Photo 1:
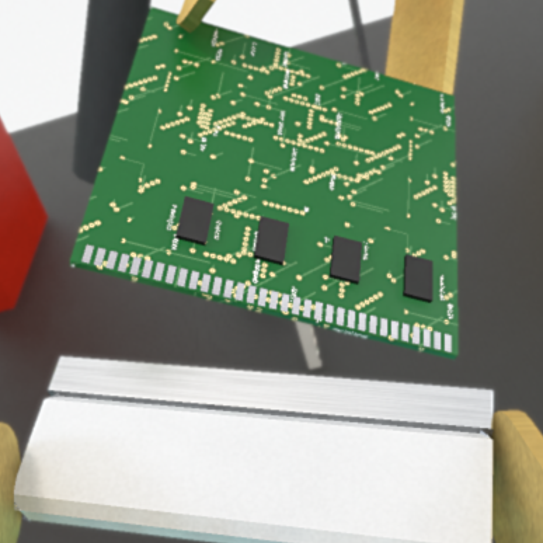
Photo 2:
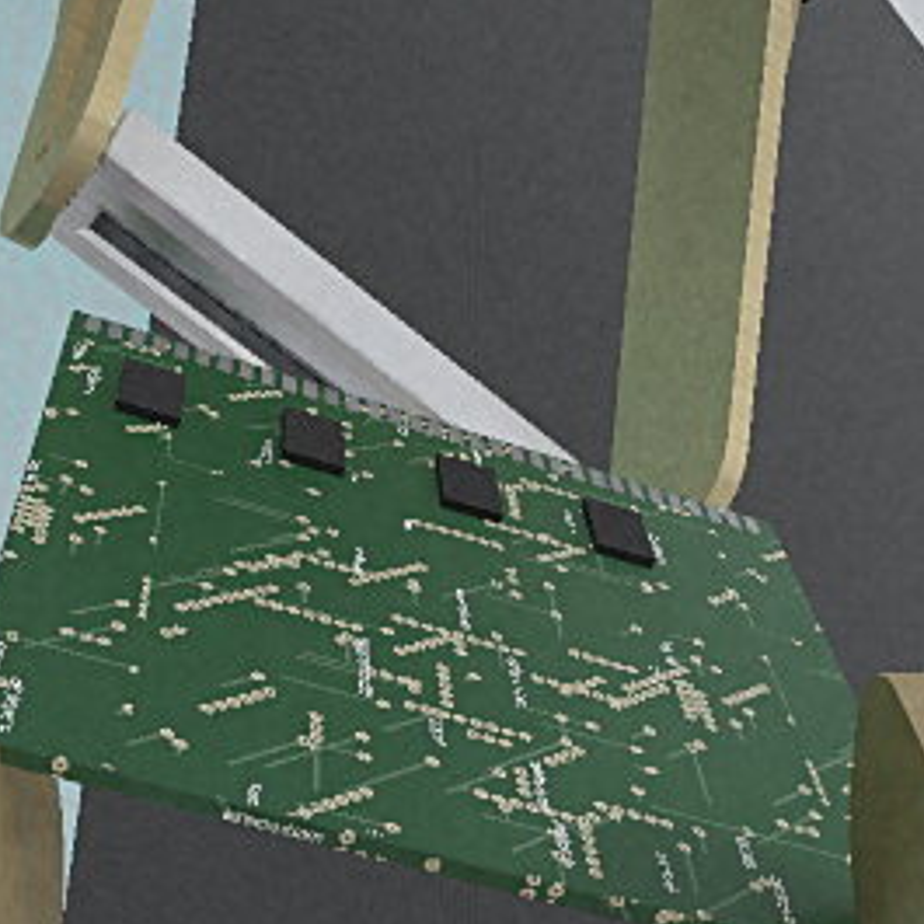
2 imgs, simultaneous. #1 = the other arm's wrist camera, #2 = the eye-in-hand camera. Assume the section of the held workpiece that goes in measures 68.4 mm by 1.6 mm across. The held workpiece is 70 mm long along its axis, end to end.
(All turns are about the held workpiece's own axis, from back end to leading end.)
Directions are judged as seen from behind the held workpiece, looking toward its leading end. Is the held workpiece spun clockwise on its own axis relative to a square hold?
Yes
